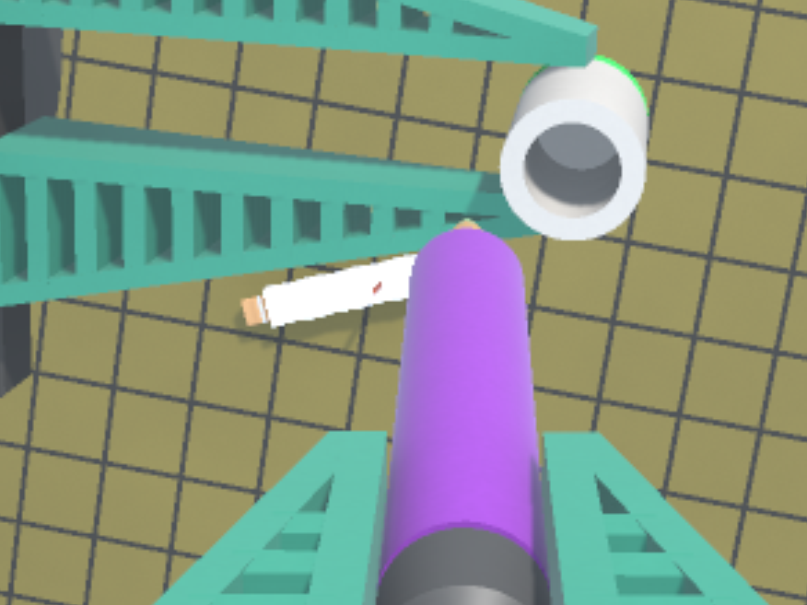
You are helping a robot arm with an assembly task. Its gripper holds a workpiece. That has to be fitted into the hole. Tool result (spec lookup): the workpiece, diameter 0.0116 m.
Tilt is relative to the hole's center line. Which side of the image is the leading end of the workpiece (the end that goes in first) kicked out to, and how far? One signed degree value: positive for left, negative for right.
6°

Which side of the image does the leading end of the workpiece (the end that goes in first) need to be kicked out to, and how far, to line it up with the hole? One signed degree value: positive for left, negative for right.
-6°

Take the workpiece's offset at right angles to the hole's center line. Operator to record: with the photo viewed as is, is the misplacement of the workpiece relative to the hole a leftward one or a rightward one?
Leftward

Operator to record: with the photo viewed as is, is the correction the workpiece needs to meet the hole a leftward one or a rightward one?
Rightward

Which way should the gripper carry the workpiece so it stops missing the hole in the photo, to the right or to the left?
It should carry it to the right.
